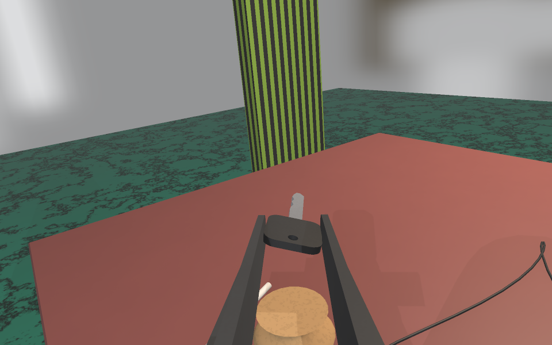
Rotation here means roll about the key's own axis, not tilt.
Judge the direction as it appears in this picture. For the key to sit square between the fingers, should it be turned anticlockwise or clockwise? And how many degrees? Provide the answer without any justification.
anticlockwise, 11.6°
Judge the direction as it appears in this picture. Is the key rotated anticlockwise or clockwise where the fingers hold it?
clockwise
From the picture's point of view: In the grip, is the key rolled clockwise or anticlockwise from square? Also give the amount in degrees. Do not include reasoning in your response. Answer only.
clockwise, 11.6°
